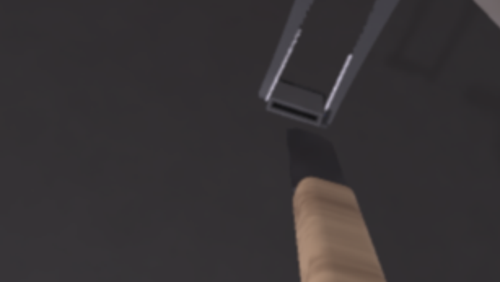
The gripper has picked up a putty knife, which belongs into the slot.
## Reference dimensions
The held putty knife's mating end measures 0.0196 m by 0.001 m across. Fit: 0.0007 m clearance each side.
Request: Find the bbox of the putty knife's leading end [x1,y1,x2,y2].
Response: [296, 127, 319, 135]

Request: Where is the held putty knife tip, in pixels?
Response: (308, 131)

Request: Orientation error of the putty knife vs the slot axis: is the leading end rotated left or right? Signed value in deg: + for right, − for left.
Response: -5

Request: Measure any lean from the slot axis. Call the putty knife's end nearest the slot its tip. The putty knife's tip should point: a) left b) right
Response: b

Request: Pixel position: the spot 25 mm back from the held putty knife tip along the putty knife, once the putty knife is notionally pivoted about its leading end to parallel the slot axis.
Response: (306, 146)

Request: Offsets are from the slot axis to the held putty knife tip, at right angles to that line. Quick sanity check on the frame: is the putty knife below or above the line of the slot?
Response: Below

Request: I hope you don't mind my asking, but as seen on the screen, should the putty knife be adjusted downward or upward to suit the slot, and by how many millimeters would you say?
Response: Upward, 6 mm

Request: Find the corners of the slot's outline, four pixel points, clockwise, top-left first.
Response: (272, 102), (318, 116), (316, 121), (271, 107)

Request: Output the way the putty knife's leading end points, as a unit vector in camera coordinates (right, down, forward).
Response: [-0.13, -0.36, 0.92]

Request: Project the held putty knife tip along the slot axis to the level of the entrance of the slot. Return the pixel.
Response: (308, 124)

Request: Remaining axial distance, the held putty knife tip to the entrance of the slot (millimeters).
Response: Can't tell exactly when looking along the axis: probably 0 to 21 mm. A look from the side would help.

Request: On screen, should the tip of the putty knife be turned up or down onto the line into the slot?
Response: down

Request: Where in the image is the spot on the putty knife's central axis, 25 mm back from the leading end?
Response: (312, 149)

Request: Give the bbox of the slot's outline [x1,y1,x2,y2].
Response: [271, 102, 318, 121]

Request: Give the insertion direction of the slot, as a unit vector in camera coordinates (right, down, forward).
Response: [-0.04, -0.32, 0.95]

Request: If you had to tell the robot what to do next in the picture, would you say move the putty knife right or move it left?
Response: I'd say move it left.

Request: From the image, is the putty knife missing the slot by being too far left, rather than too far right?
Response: No

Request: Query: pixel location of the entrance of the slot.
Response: (294, 112)
